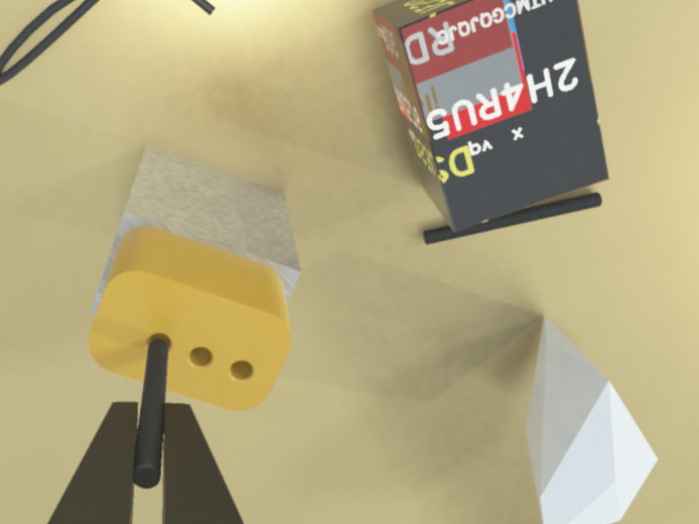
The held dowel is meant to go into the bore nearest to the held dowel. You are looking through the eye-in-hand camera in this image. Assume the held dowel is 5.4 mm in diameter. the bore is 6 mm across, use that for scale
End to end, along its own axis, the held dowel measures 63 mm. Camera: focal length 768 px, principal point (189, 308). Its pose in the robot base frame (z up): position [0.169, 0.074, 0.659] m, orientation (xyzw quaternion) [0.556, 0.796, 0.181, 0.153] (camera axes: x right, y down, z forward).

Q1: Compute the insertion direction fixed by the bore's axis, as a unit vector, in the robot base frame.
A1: [0.00, 0.00, -1.00]
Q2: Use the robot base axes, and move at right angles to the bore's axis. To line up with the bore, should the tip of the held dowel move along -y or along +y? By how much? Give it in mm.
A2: 0.0 mm
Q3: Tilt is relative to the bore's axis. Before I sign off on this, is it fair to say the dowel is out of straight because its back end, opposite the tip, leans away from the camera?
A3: No
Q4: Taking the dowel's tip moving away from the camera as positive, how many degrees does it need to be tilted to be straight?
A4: -8.1°
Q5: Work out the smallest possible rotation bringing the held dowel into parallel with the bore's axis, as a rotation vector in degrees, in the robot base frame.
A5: [0, 8, 0]
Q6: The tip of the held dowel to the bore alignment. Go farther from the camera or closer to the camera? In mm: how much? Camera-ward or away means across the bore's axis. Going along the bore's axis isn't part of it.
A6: 0.0 mm
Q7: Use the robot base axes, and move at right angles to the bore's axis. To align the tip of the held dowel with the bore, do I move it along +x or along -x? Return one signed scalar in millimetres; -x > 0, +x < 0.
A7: 0.0
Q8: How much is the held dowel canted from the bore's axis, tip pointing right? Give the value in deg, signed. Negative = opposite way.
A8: -1.4
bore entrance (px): (158, 344)
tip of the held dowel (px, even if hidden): (158, 347)
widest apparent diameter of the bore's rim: 23 px
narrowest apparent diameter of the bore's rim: 19 px
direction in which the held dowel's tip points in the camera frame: [0.00, -0.33, 0.94]
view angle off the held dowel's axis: 22.5 deg
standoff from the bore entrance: 1.7 mm
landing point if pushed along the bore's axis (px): (158, 344)
